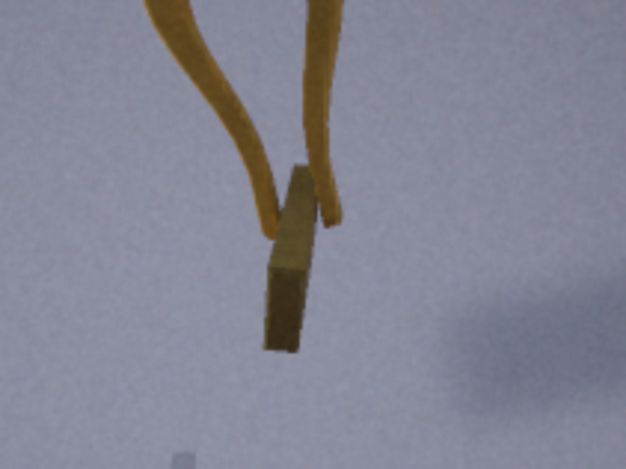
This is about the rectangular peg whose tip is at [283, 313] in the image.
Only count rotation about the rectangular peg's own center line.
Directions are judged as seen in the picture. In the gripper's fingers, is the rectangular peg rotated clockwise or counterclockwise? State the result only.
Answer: clockwise

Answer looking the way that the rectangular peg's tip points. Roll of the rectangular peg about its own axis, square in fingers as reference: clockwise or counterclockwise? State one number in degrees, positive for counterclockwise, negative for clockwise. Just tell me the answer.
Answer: 20

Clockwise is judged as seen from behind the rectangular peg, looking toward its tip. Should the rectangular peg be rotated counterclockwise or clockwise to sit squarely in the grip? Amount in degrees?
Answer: clockwise, 20 deg
